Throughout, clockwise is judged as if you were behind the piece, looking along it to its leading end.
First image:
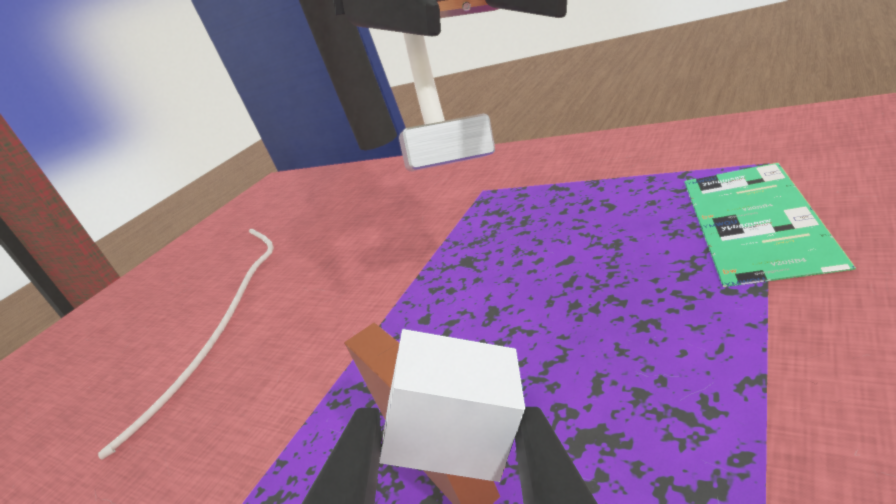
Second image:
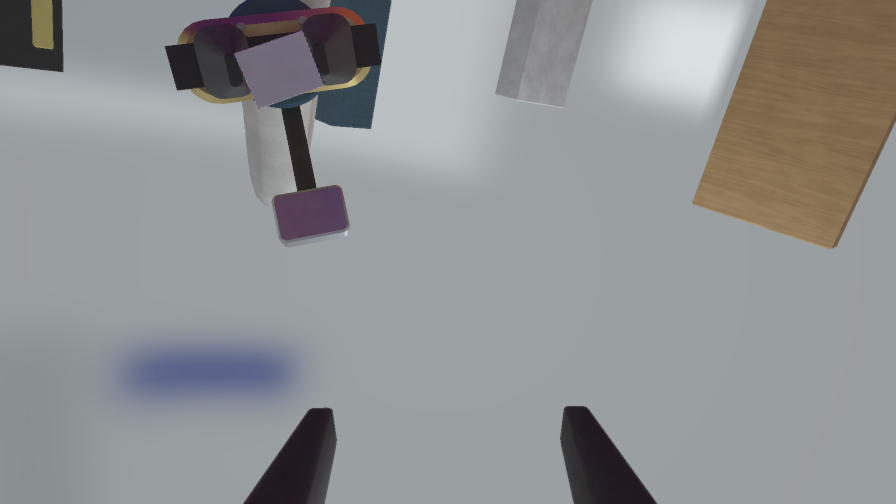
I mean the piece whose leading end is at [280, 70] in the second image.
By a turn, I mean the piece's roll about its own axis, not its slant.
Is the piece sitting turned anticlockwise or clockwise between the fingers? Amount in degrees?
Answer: clockwise, 12°
